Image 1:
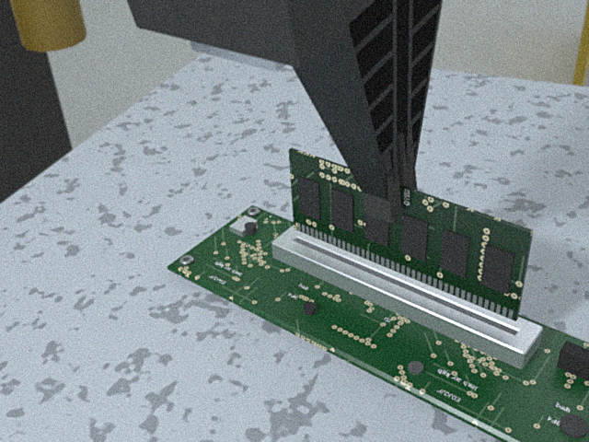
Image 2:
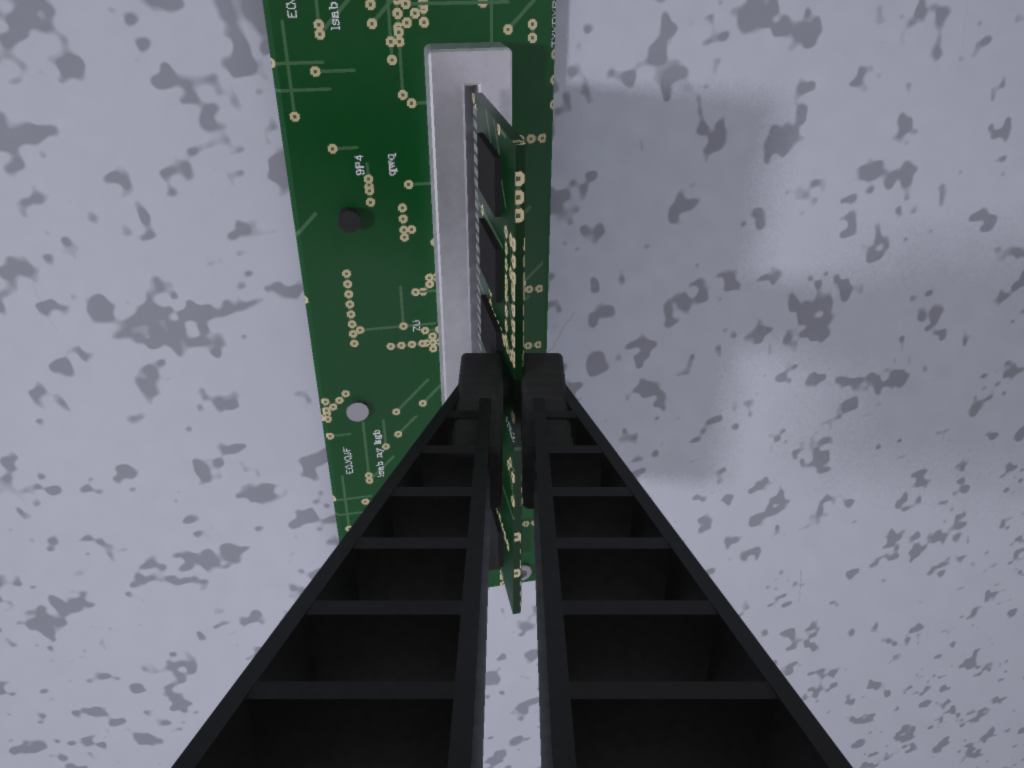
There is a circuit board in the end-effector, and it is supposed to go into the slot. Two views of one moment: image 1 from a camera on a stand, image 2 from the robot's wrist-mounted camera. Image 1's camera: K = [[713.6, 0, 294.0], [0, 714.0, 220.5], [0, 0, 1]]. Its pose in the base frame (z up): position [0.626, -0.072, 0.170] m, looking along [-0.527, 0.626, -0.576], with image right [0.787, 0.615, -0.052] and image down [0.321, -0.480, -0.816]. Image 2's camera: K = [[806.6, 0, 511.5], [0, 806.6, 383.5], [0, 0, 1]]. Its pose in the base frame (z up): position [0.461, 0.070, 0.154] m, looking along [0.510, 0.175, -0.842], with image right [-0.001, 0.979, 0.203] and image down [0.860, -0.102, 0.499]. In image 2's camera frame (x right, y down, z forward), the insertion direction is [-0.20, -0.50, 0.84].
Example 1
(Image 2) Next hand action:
It's lined up and straight, so guide it straight in.
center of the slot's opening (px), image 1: (395, 280)
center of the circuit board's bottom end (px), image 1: (395, 270)
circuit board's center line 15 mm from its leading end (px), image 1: (396, 234)
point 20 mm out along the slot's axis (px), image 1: (397, 233)
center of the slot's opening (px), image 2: (476, 316)
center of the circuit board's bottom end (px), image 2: (481, 325)
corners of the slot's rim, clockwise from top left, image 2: (464, 94), (478, 93), (486, 485), (475, 486)
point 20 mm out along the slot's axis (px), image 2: (495, 364)
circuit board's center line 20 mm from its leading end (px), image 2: (501, 375)
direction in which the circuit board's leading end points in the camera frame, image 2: [-0.20, -0.50, 0.84]
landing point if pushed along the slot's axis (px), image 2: (477, 315)
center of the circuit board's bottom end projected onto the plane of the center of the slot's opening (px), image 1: (395, 280)
